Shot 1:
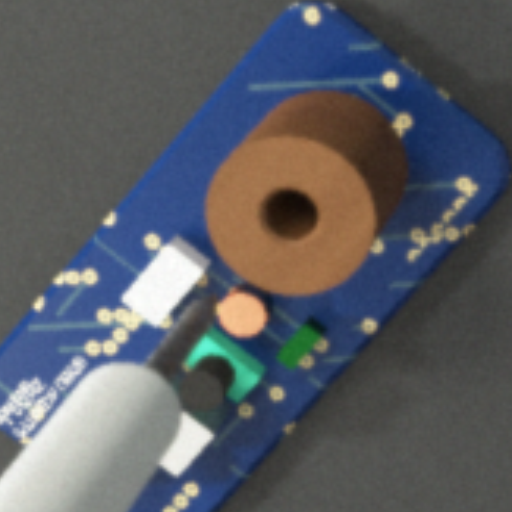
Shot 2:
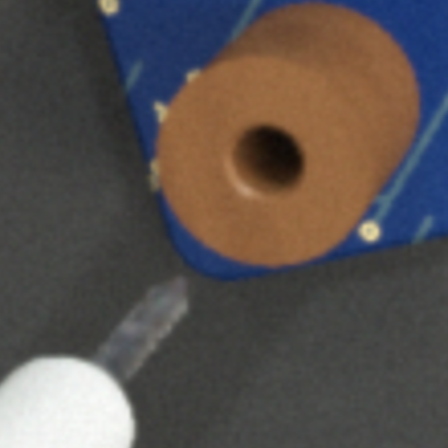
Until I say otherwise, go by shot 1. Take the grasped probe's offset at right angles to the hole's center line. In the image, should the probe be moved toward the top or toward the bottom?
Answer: Bottom
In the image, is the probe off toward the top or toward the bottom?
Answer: Top
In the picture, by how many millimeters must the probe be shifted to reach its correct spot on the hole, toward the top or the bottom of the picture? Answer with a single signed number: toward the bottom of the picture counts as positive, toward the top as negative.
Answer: +1.3 mm
